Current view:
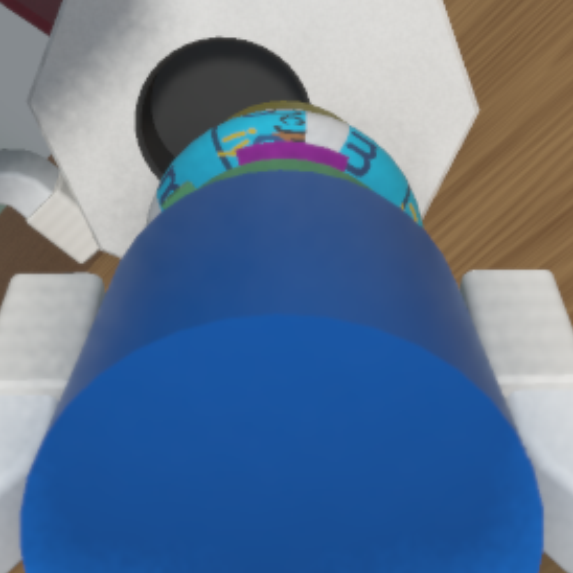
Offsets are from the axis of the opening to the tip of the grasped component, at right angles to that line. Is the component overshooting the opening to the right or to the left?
right

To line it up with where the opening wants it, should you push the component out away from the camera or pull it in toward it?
Pull in

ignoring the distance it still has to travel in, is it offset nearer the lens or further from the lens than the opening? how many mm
further from the lens, 3.0 mm
